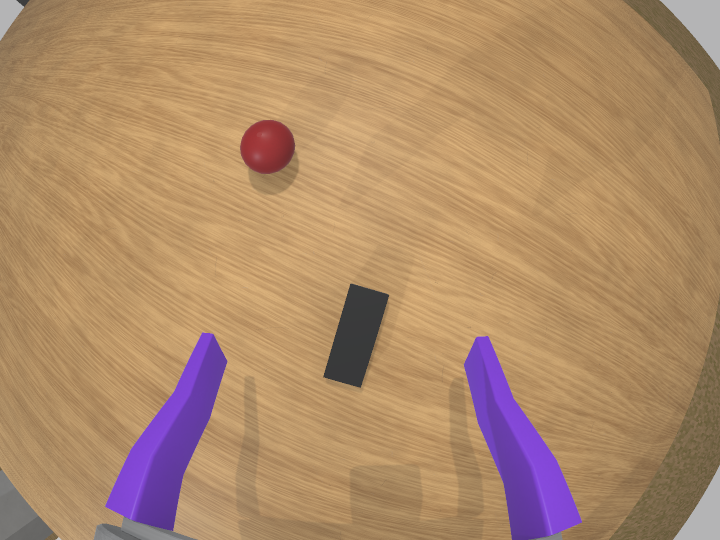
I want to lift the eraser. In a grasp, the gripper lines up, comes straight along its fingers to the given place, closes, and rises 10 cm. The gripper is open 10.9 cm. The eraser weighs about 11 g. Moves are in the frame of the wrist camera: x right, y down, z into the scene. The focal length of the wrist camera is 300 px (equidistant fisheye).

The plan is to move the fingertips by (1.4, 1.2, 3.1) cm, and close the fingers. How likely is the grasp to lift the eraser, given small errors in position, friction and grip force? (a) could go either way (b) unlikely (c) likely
c
